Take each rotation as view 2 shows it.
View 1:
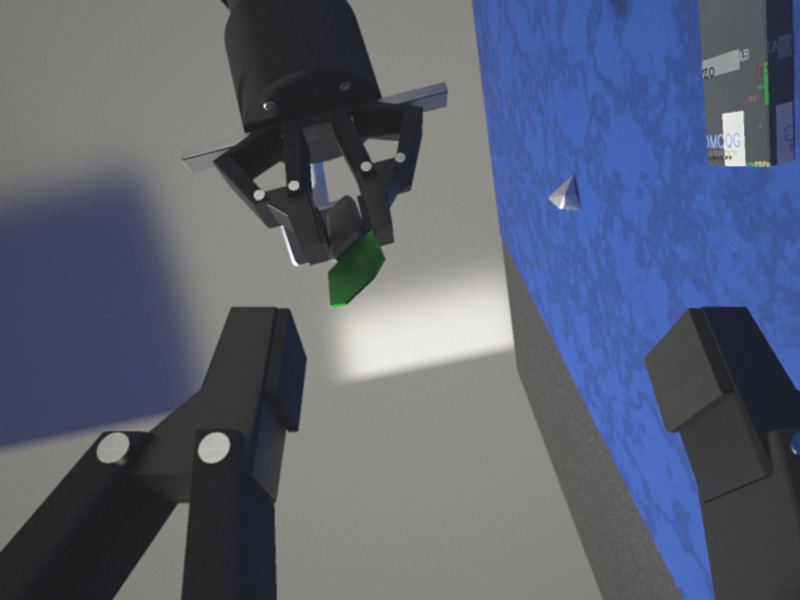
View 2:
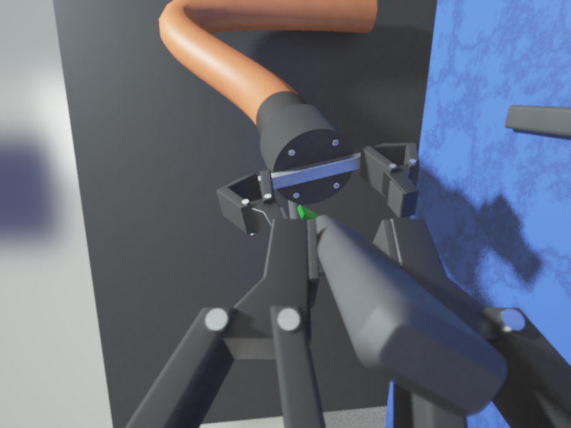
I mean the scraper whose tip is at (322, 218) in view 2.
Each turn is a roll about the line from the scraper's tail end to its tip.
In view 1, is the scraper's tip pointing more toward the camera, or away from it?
toward

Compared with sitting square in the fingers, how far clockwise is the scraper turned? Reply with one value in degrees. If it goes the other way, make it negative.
+29.6

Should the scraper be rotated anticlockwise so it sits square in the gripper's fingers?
yes
